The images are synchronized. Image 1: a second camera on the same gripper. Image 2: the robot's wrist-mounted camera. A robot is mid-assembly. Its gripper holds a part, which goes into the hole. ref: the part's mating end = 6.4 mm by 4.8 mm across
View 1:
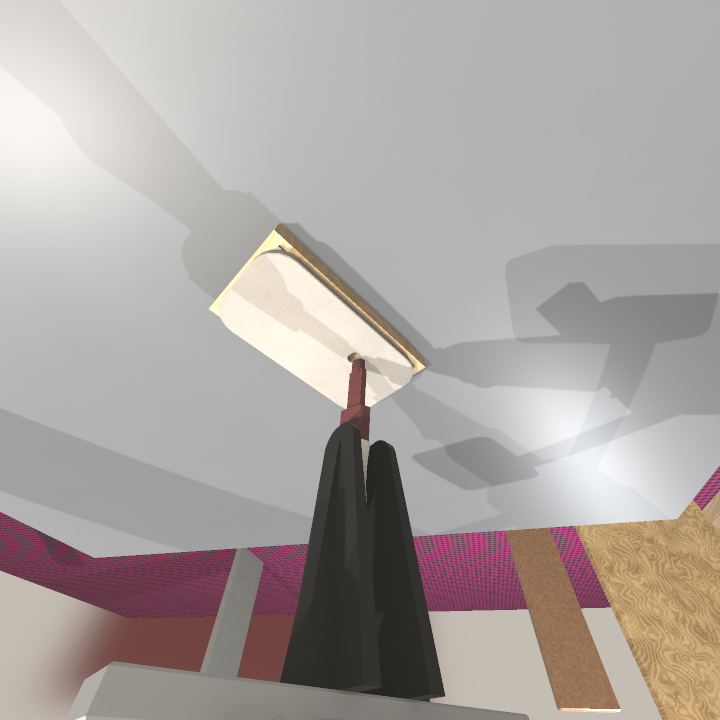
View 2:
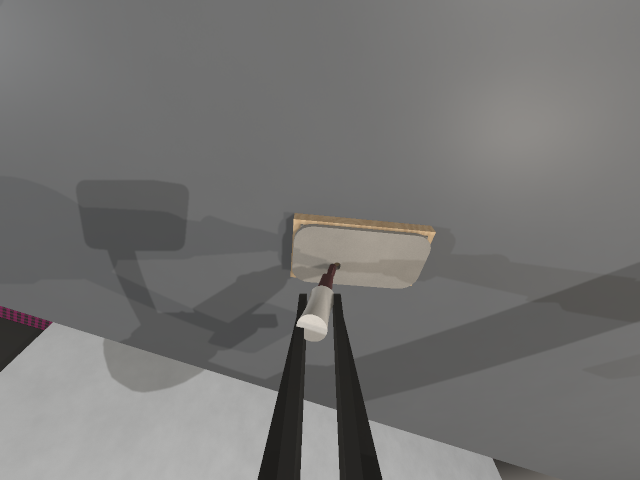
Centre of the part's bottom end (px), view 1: [358, 361]
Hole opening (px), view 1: [353, 357]
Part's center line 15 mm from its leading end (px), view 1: [356, 391]
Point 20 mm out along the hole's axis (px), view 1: [351, 388]
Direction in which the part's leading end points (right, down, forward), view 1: [0.06, -0.86, 0.50]
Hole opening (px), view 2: [336, 266]
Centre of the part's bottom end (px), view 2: [332, 267]
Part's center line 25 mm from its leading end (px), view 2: [326, 285]
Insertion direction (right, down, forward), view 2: [-0.01, -0.57, 0.82]
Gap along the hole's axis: 1.1 mm
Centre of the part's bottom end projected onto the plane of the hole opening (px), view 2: [332, 266]
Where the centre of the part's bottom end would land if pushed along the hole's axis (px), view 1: [358, 360]
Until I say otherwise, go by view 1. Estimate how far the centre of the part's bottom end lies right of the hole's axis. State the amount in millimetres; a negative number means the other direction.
2.3
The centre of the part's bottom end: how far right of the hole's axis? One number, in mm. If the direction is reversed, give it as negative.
2.3
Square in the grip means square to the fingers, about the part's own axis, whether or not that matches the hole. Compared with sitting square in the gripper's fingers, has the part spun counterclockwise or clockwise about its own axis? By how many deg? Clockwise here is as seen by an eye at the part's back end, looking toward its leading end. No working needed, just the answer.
Clockwise, 4°
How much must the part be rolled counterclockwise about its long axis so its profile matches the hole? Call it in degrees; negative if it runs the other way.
-3
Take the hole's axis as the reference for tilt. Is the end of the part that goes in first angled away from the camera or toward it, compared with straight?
toward
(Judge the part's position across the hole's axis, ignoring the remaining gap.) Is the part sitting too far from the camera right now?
Yes
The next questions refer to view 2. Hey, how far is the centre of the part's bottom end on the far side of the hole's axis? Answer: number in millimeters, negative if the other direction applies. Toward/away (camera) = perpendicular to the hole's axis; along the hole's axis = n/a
0.1
